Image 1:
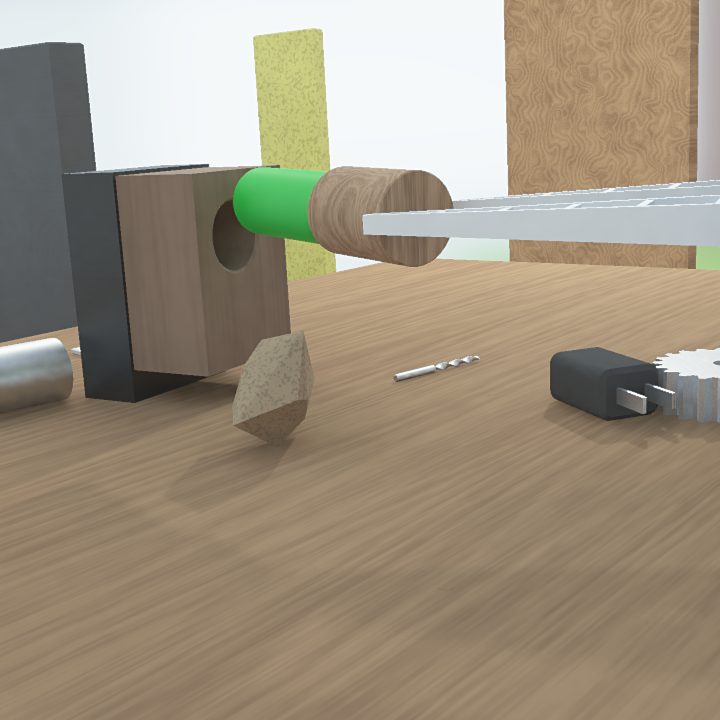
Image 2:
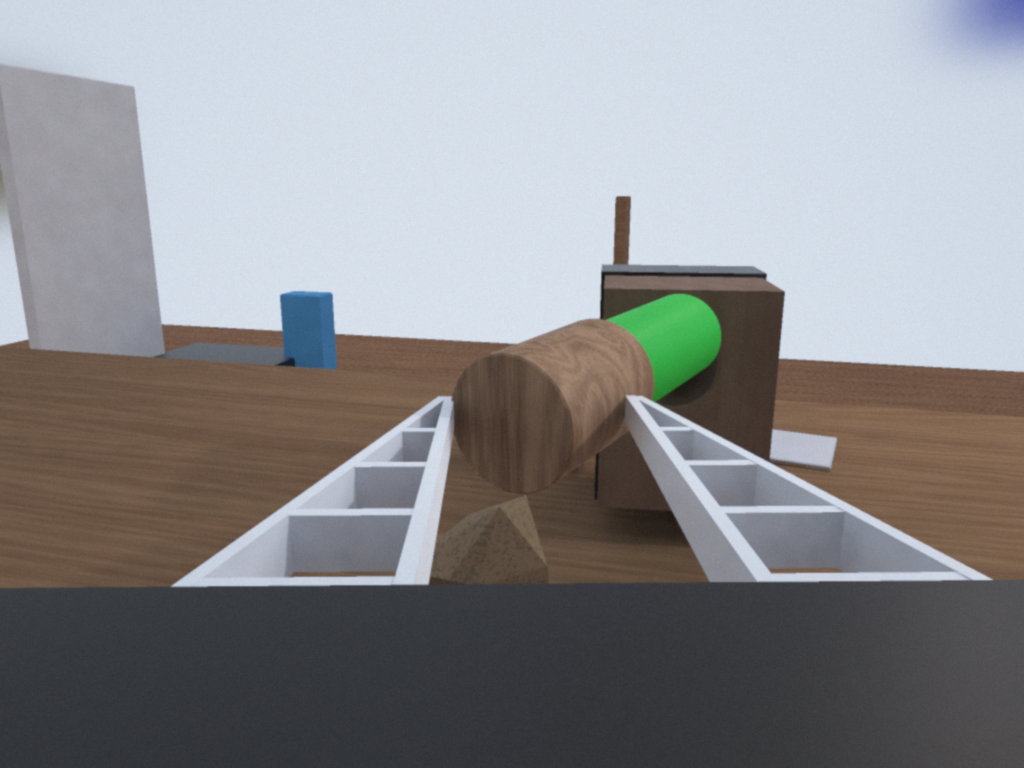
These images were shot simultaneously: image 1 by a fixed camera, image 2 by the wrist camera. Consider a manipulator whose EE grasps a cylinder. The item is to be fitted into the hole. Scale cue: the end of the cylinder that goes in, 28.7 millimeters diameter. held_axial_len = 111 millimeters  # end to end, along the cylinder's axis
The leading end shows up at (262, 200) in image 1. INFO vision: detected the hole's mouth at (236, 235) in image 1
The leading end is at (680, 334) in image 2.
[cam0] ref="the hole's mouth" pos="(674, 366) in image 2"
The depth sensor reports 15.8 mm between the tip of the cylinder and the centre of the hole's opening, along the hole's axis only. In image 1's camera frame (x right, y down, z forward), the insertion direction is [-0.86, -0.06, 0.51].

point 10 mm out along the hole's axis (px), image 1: (254, 235)
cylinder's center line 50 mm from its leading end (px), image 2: (619, 366)
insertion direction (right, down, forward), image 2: [0.13, -0.25, 0.96]
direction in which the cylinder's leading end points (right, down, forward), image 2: [0.54, -0.24, 0.81]
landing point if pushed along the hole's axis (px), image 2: (676, 326)
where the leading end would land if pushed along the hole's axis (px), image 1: (233, 201)
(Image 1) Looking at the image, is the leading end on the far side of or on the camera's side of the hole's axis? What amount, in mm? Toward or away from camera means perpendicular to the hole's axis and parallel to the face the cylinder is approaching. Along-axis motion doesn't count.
camera's side, 1 mm
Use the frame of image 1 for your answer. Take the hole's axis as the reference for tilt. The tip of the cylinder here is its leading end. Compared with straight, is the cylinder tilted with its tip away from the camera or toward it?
It's tilted with its tip away from the camera.
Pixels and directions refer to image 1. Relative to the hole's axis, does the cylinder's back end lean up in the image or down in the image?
down
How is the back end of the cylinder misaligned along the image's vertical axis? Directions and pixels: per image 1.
Tilted down
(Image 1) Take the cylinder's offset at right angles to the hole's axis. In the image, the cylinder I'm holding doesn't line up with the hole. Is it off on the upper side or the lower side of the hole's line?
upper
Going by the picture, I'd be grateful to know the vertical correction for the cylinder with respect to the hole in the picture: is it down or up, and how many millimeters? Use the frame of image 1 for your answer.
Down, 15 mm
